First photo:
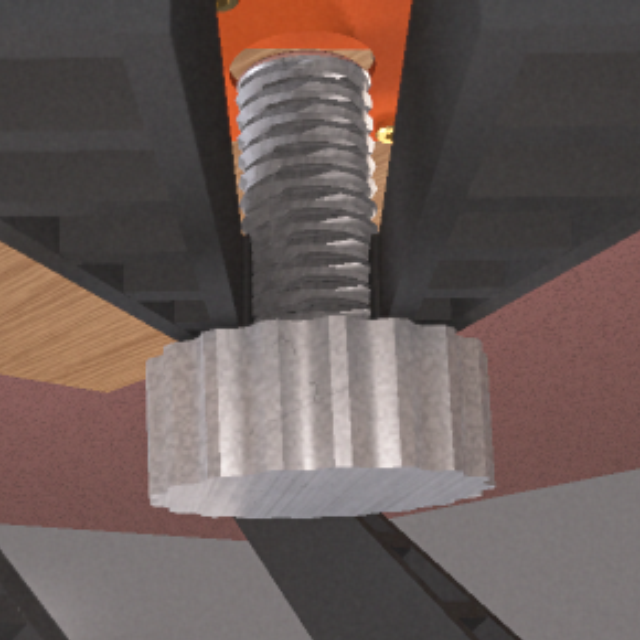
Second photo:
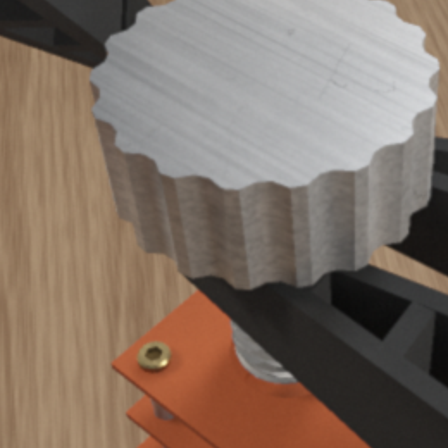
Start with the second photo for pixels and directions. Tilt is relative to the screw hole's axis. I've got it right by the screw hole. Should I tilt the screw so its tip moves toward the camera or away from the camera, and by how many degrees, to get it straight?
Tip away from the camera, 2°
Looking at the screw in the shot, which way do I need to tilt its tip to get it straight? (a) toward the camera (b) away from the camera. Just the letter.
b
